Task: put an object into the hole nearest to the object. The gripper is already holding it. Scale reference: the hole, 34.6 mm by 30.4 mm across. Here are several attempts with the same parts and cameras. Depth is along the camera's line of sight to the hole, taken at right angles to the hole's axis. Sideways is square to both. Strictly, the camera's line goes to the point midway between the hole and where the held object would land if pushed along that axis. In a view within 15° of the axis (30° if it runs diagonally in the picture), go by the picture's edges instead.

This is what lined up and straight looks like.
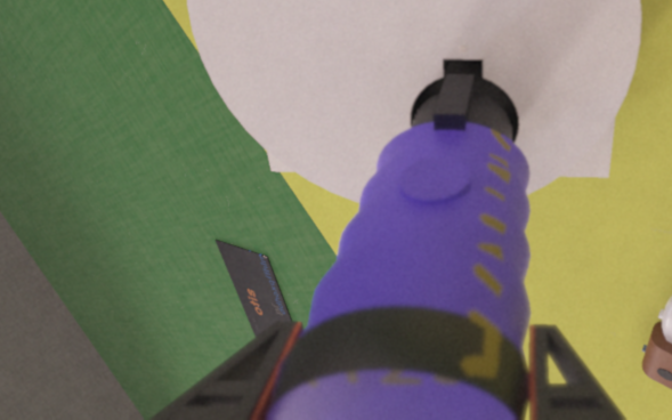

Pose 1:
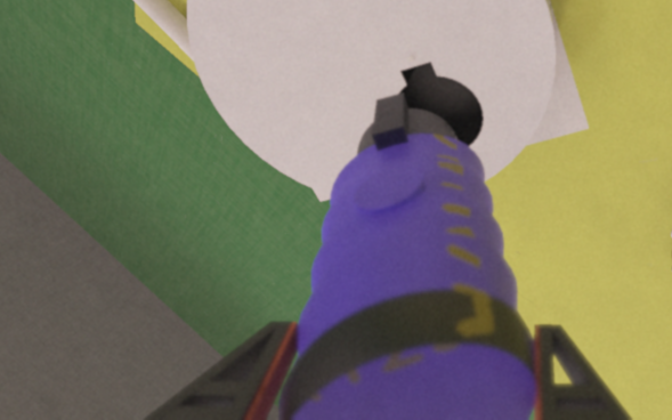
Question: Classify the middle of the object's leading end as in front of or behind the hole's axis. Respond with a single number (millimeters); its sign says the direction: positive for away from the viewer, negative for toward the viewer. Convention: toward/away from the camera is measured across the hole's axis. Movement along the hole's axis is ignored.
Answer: -6

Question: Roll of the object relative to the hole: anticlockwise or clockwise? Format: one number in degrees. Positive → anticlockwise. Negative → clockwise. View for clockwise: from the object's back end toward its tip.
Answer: -7

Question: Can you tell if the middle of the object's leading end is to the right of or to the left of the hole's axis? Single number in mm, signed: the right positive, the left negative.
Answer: -5

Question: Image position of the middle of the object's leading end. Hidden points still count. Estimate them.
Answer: (409, 152)

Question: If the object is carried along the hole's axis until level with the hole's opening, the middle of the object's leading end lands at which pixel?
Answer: (430, 98)

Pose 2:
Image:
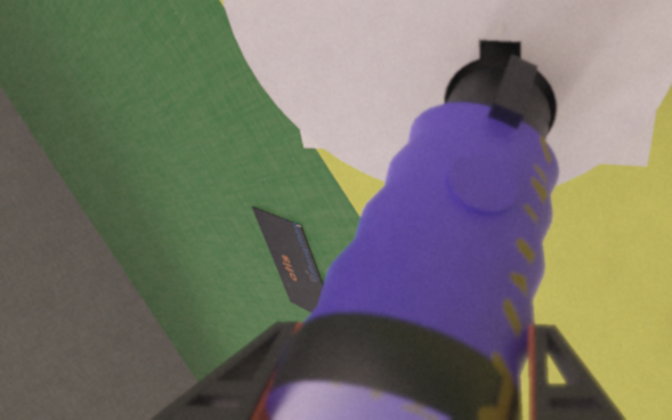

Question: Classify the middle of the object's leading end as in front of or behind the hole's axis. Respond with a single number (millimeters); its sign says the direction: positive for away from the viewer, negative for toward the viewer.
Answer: 0

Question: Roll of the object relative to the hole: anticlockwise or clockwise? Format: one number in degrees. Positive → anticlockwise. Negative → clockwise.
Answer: -22

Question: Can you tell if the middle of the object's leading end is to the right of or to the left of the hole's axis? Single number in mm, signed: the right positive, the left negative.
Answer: 0

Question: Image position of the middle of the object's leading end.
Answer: (500, 109)

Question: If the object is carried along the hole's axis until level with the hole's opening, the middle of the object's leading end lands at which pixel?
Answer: (501, 106)

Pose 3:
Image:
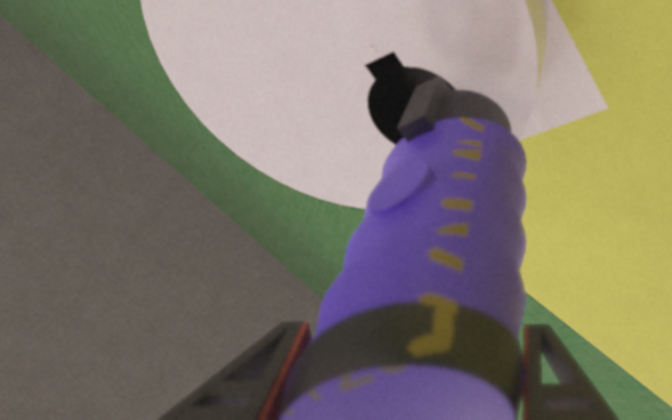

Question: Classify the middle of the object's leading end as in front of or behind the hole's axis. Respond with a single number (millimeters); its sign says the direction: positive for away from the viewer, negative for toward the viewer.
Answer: -9

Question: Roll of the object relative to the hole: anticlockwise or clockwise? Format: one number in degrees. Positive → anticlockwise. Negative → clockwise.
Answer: -1

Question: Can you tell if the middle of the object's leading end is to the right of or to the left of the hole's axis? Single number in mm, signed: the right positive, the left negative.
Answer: 14

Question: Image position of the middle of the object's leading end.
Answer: (462, 131)

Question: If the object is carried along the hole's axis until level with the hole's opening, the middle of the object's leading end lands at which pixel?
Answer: (471, 112)

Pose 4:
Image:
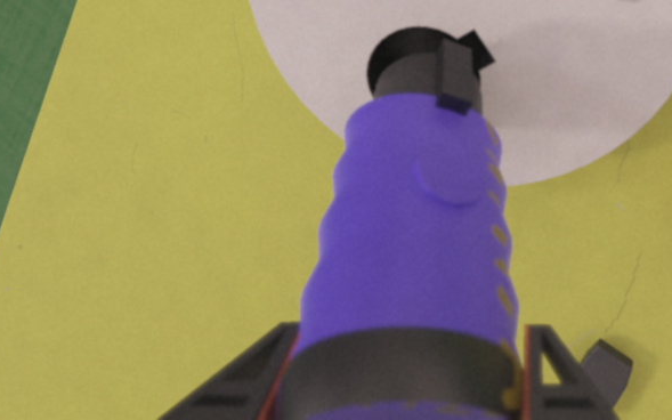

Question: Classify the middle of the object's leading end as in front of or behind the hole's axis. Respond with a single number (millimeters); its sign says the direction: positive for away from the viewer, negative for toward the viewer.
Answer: 0

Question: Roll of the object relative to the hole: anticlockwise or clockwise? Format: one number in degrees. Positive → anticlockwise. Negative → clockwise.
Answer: 31

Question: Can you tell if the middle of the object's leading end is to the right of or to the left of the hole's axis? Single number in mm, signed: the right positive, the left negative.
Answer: 3

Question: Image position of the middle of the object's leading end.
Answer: (429, 94)

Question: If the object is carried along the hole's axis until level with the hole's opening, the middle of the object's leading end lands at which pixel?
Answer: (433, 84)

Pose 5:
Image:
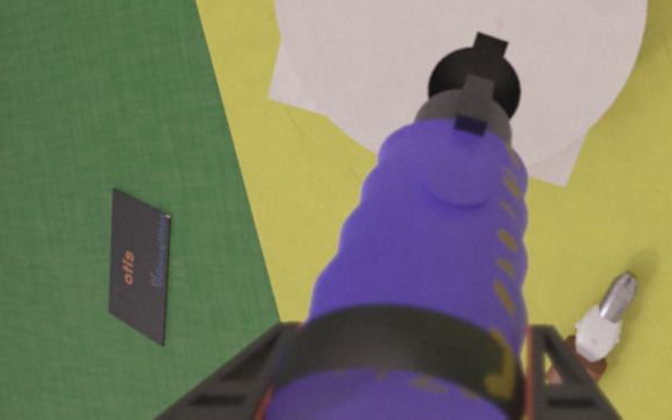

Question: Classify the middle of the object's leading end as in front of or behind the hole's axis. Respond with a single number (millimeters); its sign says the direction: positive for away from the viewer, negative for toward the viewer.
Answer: 2

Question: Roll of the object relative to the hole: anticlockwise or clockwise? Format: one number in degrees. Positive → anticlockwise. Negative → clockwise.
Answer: 1

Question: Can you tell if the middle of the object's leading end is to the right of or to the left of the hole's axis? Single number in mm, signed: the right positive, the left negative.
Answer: -1

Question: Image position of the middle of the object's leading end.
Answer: (463, 131)

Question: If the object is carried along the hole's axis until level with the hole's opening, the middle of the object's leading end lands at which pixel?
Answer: (469, 98)

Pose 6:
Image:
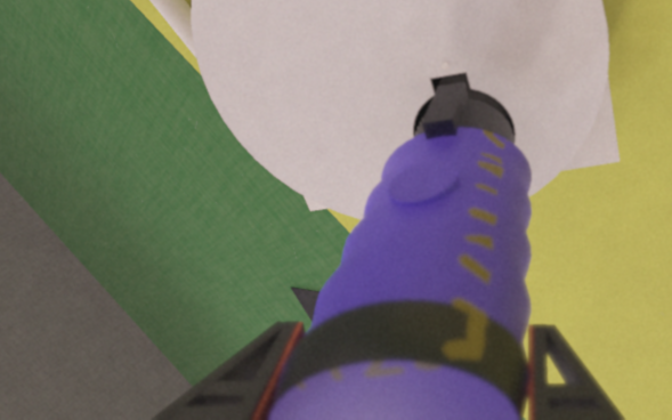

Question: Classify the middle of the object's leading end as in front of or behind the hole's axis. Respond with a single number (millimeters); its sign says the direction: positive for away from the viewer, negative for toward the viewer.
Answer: -5

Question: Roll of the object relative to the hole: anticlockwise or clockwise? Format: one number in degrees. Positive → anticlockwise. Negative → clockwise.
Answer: -1

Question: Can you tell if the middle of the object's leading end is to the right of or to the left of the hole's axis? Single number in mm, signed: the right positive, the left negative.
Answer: 1

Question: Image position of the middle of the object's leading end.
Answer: (466, 141)

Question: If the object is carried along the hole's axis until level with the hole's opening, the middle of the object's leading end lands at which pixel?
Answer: (470, 120)

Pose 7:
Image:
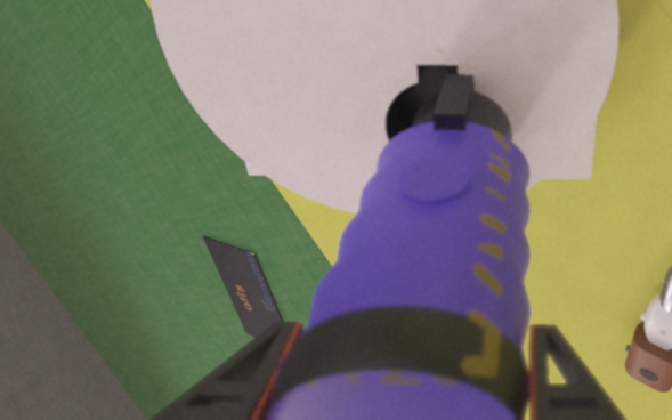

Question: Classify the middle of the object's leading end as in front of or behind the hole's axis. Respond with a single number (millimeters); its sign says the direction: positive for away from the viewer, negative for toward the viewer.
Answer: -2

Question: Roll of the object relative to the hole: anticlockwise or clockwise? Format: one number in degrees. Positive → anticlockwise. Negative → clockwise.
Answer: 0

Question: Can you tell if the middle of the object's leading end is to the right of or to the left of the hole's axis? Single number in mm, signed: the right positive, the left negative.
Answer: 6

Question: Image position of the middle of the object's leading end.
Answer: (463, 131)

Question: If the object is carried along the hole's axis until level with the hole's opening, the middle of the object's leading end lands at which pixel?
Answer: (463, 128)
